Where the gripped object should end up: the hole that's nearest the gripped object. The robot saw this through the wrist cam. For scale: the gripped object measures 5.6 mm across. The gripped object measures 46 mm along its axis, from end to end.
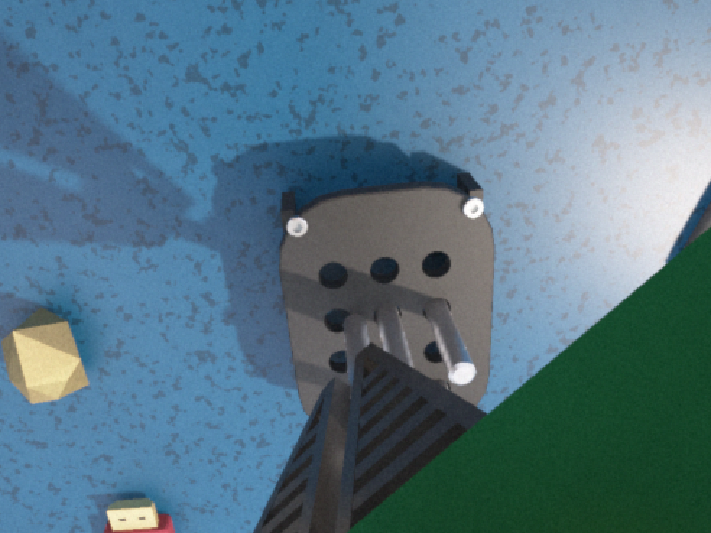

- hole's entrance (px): (337, 320)
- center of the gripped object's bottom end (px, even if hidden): (354, 323)
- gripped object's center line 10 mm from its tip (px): (357, 342)
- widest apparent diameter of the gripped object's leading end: 17 px
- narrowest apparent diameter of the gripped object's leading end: 15 px
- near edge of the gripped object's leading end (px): (353, 315)
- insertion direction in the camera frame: [-0.05, -0.51, 0.86]
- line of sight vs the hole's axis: 30 degrees
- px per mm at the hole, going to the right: 4.2
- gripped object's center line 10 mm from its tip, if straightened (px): (358, 345)
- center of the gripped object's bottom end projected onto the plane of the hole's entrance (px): (354, 322)
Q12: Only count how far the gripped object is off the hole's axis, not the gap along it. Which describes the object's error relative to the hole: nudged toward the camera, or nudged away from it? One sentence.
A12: It's nudged away from the camera.
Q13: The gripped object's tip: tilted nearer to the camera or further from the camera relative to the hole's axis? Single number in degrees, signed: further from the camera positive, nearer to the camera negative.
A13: 5
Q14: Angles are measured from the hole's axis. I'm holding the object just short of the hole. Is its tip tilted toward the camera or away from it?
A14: Away from the camera.
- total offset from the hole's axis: 4 mm
